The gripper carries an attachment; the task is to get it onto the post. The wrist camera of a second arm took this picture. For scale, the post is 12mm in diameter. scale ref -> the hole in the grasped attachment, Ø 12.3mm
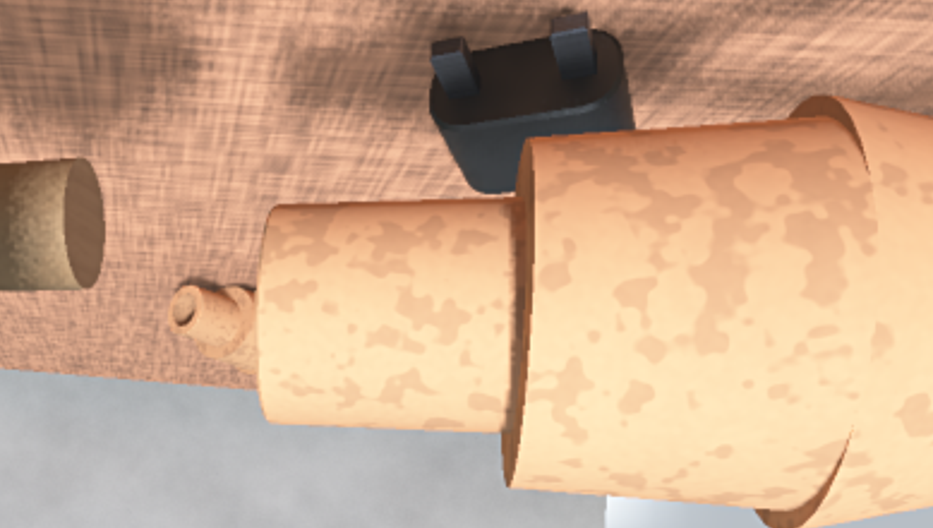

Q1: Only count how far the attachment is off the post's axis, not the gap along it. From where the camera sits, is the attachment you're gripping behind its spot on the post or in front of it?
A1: In front
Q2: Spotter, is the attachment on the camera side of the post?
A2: Yes
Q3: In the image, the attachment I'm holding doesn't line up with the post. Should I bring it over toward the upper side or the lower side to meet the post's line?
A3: upper
